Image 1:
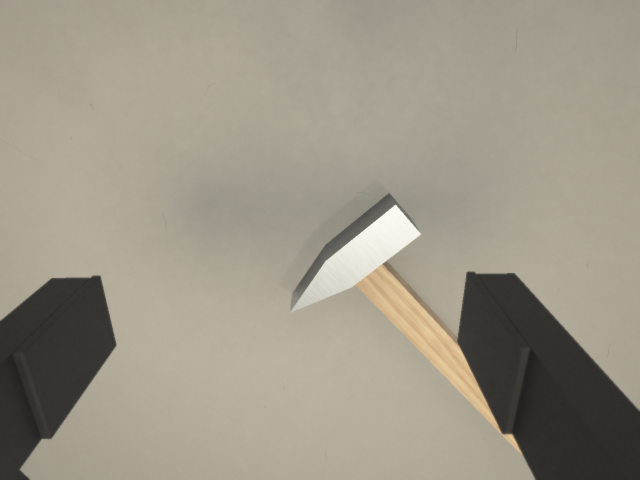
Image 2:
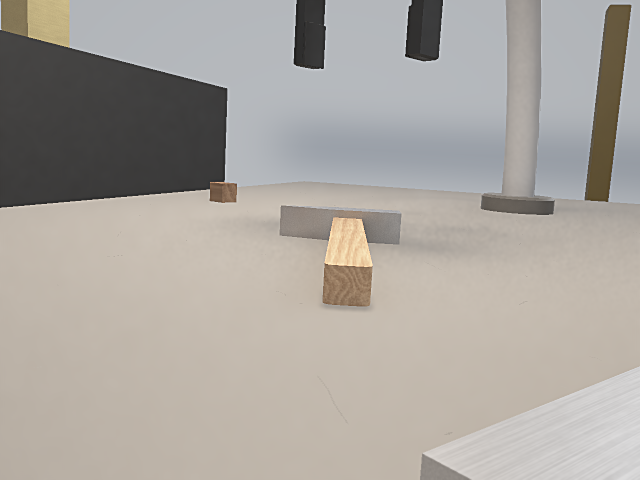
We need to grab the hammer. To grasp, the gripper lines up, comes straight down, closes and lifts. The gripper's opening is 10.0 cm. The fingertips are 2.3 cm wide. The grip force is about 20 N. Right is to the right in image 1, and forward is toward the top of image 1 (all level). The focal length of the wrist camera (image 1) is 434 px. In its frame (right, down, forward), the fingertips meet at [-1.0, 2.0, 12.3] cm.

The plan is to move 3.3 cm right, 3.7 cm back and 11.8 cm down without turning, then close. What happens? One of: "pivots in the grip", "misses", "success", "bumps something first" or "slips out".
success
